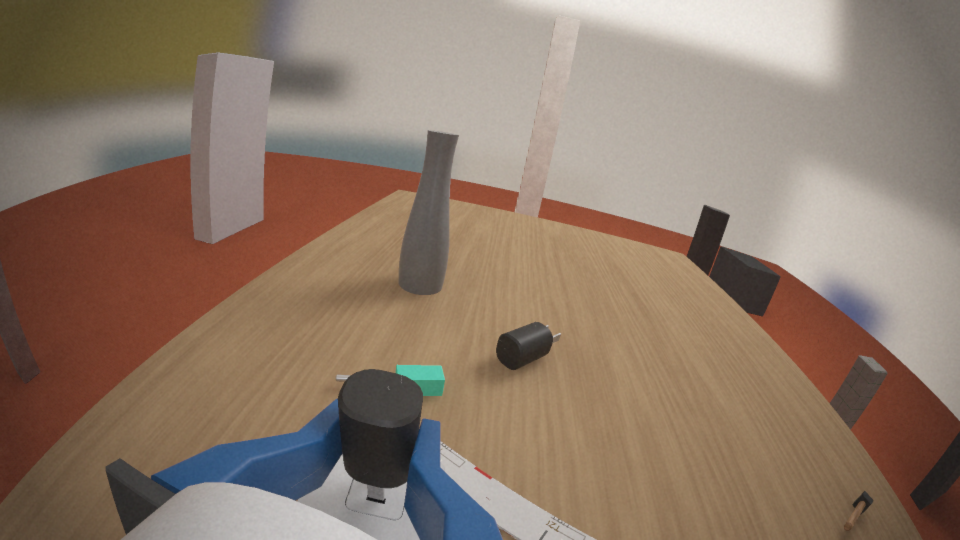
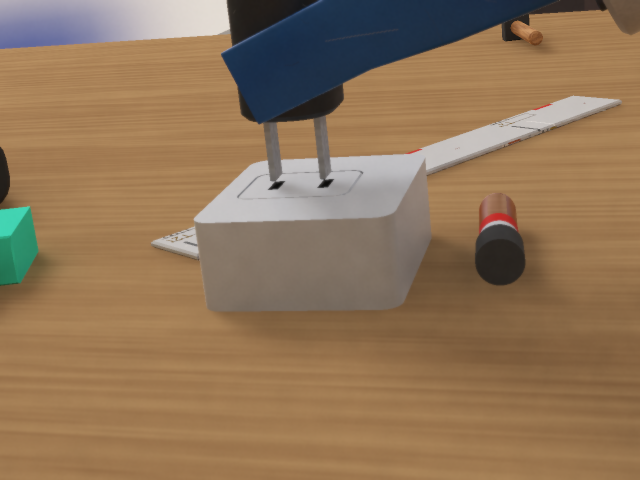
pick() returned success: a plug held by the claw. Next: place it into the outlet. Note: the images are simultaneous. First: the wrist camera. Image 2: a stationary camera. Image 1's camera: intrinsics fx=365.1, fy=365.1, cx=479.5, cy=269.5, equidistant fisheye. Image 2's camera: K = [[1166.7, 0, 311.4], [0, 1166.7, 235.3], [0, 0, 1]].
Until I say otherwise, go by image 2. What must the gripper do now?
It's lined up and straight, so guide it straight in.
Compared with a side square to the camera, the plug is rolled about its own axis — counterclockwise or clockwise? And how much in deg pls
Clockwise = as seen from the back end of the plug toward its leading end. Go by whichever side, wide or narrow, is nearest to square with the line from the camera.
clockwise, 16°
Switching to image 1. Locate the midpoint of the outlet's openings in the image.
(379, 486)
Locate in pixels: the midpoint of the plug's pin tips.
(379, 485)
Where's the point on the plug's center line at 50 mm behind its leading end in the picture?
(380, 400)
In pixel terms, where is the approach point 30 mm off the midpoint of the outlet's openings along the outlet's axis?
(379, 443)
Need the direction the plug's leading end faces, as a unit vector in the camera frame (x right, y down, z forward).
[-0.19, 0.90, 0.39]
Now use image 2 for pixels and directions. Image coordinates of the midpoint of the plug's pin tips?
(301, 177)
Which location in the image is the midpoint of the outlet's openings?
(301, 184)
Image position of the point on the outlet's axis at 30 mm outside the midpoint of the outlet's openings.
(287, 64)
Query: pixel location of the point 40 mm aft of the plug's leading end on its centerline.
(282, 15)
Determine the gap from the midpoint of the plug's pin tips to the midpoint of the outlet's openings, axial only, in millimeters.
1.7 mm
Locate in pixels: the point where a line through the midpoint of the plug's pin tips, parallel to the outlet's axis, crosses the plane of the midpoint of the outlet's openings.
(301, 184)
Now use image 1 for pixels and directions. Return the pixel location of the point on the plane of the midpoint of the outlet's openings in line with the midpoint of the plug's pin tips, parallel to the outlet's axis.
(379, 487)
